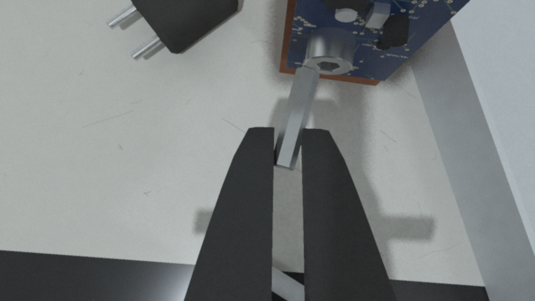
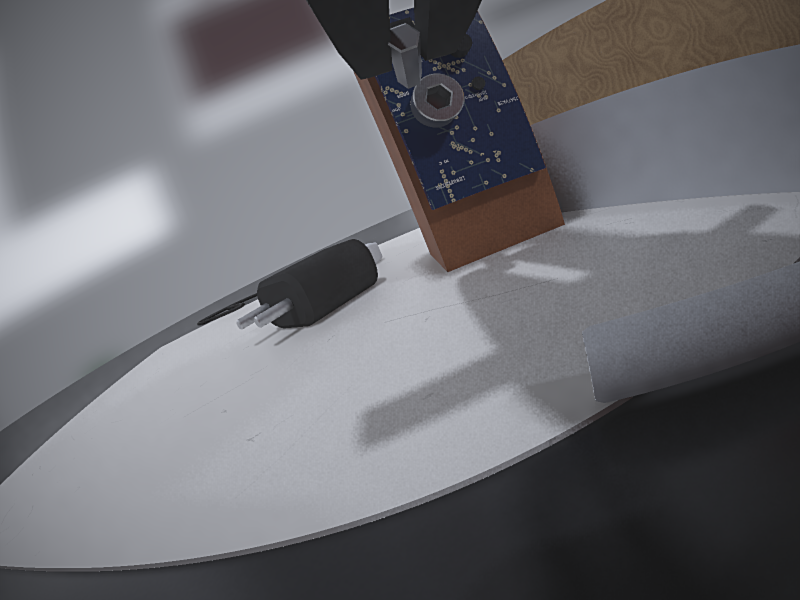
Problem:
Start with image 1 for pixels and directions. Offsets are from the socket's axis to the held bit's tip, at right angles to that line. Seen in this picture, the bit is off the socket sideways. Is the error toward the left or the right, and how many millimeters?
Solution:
Toward the left, 5.9 mm
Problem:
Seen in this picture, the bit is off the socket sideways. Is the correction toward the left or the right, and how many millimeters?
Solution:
Toward the right, 5.9 mm
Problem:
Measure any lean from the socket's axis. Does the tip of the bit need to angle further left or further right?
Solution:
Further left
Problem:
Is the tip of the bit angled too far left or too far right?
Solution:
Too far right
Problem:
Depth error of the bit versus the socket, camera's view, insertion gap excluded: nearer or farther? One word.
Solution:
nearer
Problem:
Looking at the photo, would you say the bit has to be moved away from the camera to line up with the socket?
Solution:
Yes
